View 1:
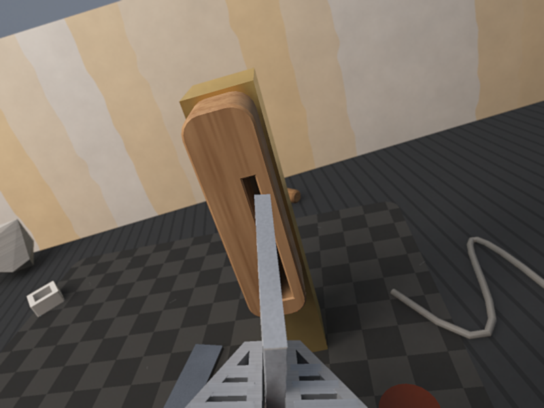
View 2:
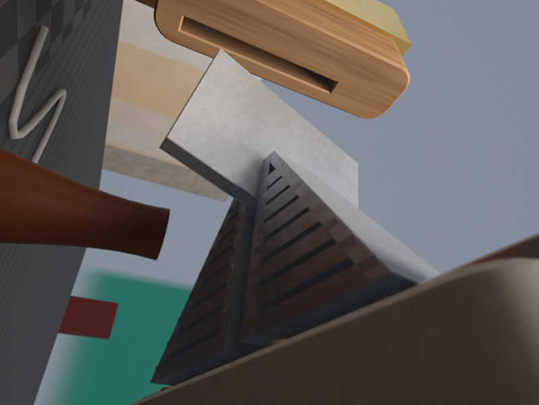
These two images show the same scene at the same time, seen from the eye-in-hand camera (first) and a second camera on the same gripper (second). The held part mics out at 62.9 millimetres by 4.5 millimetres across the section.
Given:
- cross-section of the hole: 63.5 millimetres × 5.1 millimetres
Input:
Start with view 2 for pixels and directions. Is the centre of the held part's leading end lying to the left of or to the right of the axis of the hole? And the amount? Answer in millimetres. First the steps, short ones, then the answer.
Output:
Leading end at (291, 114), hole at (263, 58)
Gap along the axis ≈ 28.4 mm
Pushed straight in, it lands at (287, 69)
Its miss has a component of 24.0 px to the right
Scale that way ≈ 2.57 px/mm
Offset = 24.0 / 2.57 = 9.3 mm
Final answer: 9.3 mm right
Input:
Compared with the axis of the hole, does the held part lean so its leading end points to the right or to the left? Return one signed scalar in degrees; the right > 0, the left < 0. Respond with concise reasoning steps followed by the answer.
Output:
Leading end at (291, 114)
20 mm back along its center line: (283, 150)
If it were straight, that would be at (294, 155)
The difference has a component of 11.3 px to the left
At about 3.24 px/mm, that's 11.3 / 3.24 = 3.5 mm
Its back end leans asin(3.5 / 20) = 10° that way, so its leading end points to the right
Final answer: 10
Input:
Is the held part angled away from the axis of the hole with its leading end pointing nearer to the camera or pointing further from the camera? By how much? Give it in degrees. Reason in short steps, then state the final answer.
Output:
If it were straight, the held part would be seen about 38° from end-on
It's seen about 33° from end-on
Its back end leans 38 - 33 = 5° nearer to the camera, so its leading end points further from the camera
Final answer: 5° further
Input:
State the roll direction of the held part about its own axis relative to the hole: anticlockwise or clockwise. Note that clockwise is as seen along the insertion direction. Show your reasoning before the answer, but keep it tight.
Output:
Across its leading end, its midline runs from (217, 53) to (353, 166)
Matched to the hole, that would run from (207, 71) to (367, 154)
So it's rolled about 14° clockwise
Final answer: clockwise
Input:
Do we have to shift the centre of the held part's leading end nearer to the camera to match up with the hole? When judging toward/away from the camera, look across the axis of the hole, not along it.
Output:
yes
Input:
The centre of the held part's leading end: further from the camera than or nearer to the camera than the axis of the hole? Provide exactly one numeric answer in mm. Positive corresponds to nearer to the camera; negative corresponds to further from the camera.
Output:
-5.4
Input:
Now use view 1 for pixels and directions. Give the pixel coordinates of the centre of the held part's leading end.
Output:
(264, 266)
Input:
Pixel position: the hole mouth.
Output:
(269, 244)
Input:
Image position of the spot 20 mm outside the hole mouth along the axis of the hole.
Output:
(271, 274)
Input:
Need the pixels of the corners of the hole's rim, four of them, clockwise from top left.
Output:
(242, 179), (254, 176), (292, 297), (282, 300)
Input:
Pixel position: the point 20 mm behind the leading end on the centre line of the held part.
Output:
(268, 318)
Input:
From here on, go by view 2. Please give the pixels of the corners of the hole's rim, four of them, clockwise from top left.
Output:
(183, 17), (336, 82), (329, 92), (180, 30)
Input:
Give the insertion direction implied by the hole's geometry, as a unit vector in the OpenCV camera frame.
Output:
[0.00, -0.78, 0.63]
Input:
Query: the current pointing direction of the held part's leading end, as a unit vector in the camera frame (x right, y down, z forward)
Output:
[0.18, -0.71, 0.68]
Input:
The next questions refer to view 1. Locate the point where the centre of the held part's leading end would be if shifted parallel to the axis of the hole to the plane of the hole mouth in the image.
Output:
(263, 223)
